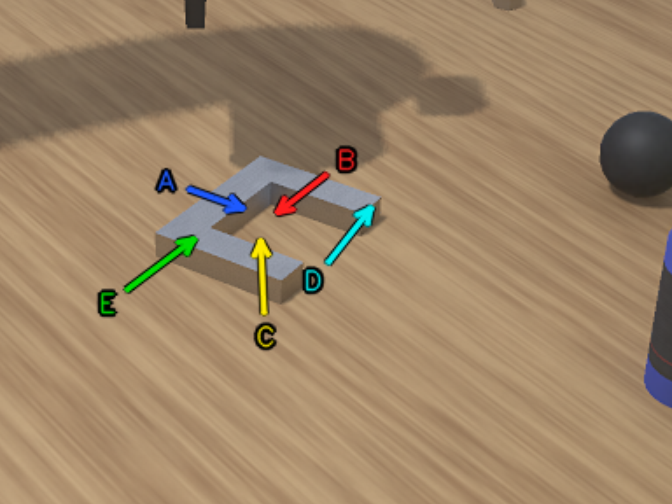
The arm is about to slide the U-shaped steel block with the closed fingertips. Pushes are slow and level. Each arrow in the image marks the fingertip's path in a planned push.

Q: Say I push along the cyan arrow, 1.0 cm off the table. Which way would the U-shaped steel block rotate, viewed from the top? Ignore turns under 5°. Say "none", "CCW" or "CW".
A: CCW
